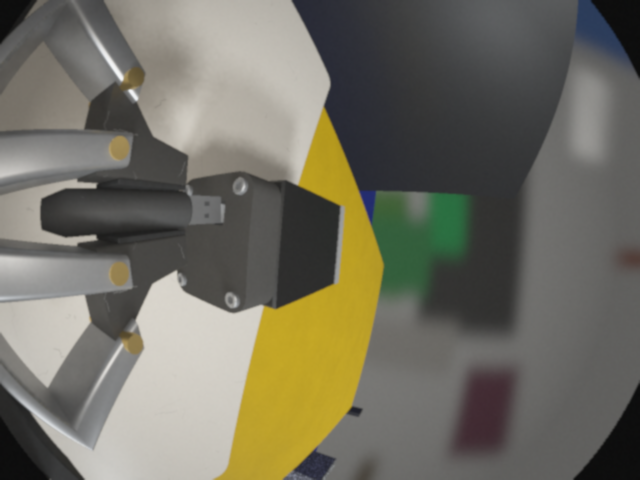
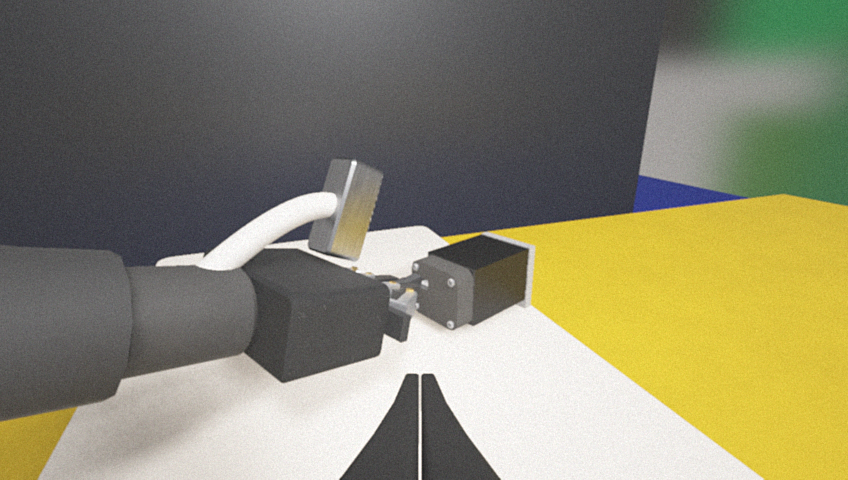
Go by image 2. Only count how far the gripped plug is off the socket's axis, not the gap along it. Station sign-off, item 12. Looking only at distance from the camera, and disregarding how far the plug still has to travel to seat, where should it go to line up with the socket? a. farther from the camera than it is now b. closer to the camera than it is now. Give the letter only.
a
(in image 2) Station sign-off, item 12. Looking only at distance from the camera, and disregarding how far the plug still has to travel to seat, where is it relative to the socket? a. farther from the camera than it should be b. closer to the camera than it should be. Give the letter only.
b
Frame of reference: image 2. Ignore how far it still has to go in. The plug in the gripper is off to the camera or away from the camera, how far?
To the camera, 2.8 mm.
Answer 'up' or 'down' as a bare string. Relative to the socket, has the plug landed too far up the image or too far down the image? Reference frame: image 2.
up
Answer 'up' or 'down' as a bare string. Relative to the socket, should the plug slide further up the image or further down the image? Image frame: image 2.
down
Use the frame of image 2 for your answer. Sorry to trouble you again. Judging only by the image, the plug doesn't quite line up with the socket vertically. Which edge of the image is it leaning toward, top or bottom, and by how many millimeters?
Top, 5.2 mm
